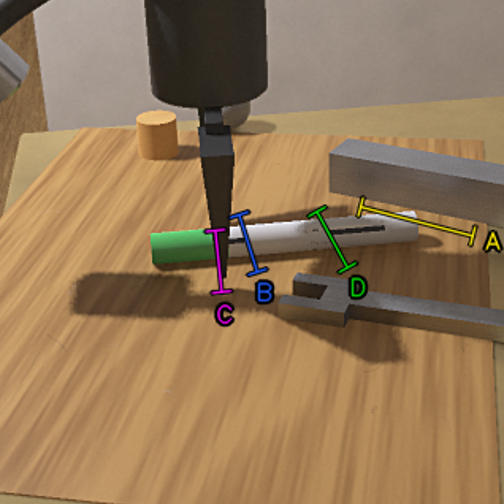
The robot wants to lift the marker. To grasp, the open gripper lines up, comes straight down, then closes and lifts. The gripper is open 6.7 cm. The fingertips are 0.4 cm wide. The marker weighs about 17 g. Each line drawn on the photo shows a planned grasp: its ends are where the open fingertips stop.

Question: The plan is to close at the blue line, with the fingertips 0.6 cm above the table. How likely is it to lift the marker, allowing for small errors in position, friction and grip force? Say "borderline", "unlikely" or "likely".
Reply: likely
